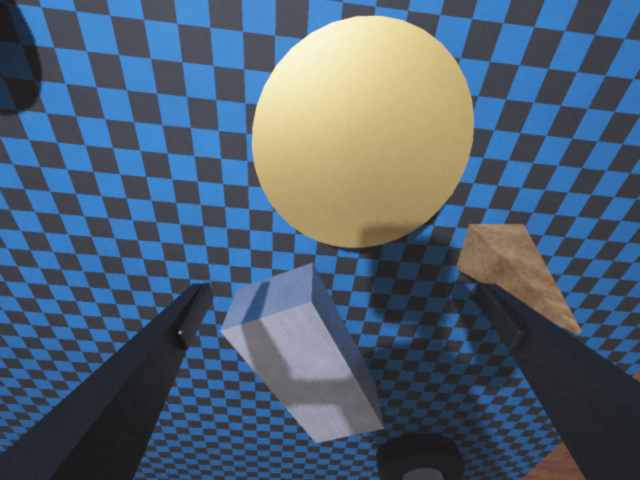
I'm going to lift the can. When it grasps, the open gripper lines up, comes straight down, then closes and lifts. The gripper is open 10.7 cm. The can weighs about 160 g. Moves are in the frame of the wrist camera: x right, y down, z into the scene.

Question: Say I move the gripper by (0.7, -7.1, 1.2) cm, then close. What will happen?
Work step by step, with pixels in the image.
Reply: Open fingertips: (239, 127) and (475, 127)
Their height above the table: 1.2 cm
Way in: clear.
The fingers overlap it by 2.3 cm from their tips.
Width at the pads: 8.3 cm
Once gripped, the pads press on it about 5° from head-on.
Weight: about 160 g
Center of mass: (356, 146), 0.7 cm horizontally from the middle of where it's gripped
The pads can hold that.
Answer: It's held firmly, and lifts cleanly.
